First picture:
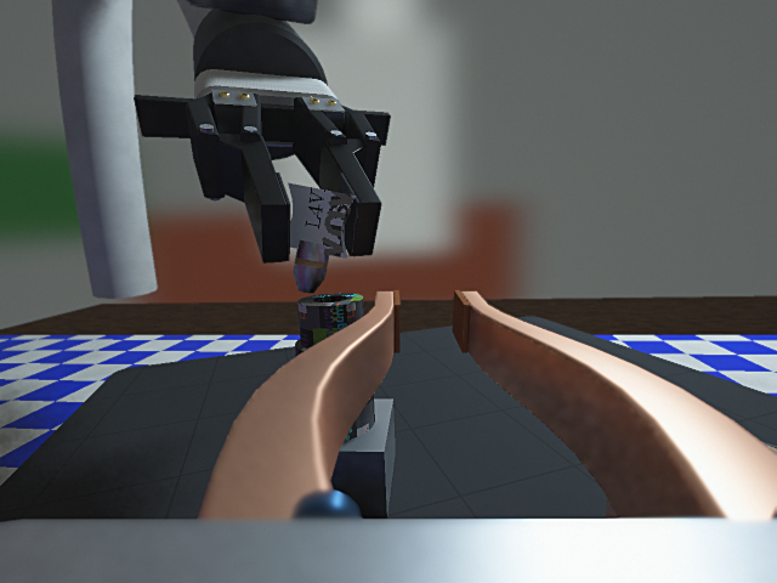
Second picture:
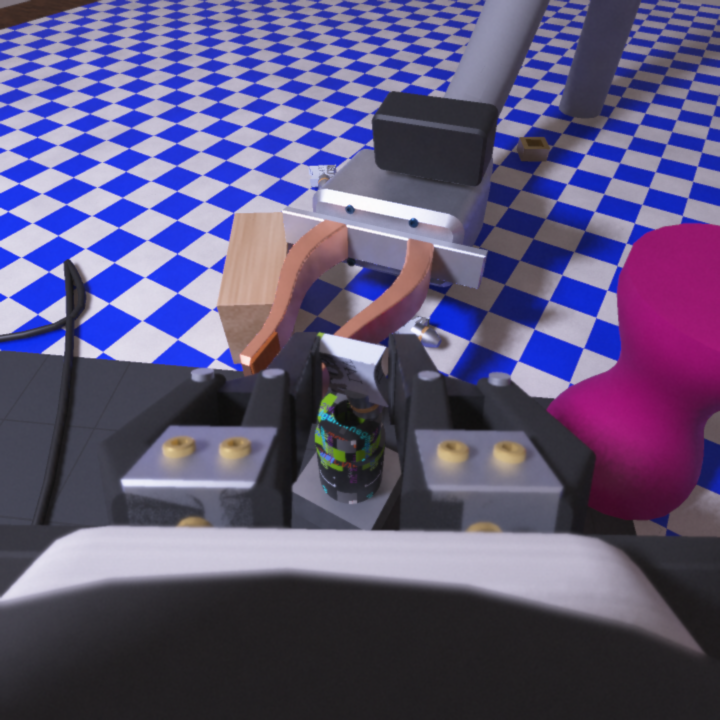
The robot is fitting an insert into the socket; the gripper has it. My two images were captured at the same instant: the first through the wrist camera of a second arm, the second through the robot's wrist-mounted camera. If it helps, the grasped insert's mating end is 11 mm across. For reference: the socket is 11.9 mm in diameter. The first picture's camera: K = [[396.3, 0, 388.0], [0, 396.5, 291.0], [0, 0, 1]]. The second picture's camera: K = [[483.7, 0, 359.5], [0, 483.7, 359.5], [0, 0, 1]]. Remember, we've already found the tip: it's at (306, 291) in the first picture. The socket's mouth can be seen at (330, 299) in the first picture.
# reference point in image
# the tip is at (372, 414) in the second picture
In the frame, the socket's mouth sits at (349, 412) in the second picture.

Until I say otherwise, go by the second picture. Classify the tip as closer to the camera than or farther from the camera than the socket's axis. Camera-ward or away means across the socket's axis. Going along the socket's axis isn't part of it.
closer

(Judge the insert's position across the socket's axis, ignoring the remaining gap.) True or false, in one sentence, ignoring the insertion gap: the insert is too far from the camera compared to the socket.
False, it is not too far from the camera.

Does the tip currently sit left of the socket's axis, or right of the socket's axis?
right

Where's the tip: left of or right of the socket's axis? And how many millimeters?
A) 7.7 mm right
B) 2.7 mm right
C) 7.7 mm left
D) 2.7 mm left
A

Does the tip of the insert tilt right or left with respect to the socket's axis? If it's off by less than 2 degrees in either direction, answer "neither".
right

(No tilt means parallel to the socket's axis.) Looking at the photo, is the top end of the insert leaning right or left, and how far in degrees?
Left, 14°
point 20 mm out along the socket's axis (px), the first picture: (326, 240)
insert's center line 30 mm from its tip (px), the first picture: (321, 204)
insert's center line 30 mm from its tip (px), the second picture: (349, 358)
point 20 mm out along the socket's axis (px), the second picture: (349, 377)
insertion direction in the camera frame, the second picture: [-0.01, 0.65, 0.76]
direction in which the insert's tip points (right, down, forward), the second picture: [0.24, 0.64, 0.73]
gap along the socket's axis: 3.0 mm
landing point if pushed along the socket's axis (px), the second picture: (371, 419)
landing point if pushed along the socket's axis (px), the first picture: (307, 300)

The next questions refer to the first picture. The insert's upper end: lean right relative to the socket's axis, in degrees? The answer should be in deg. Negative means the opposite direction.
14

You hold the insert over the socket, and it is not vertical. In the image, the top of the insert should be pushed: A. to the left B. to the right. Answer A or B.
A
